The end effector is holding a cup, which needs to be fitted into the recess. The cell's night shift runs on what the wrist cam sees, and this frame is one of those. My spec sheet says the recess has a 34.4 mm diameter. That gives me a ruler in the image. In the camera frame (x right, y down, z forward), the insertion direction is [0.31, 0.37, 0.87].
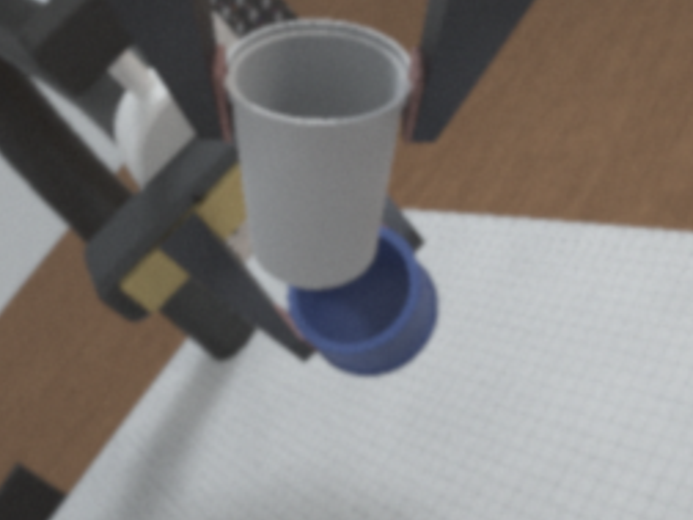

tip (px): (313, 240)
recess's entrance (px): (351, 286)
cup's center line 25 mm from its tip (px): (315, 162)
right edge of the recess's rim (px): (410, 279)
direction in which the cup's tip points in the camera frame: [-0.02, 0.67, 0.74]
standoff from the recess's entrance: 34.0 mm
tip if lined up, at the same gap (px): (314, 240)
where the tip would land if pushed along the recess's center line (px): (351, 286)
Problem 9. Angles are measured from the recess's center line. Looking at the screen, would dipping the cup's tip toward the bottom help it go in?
No
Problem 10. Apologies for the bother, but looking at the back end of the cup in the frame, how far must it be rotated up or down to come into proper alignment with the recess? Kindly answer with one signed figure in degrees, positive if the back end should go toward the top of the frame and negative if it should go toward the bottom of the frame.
-19°
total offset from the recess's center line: 0.2 mm
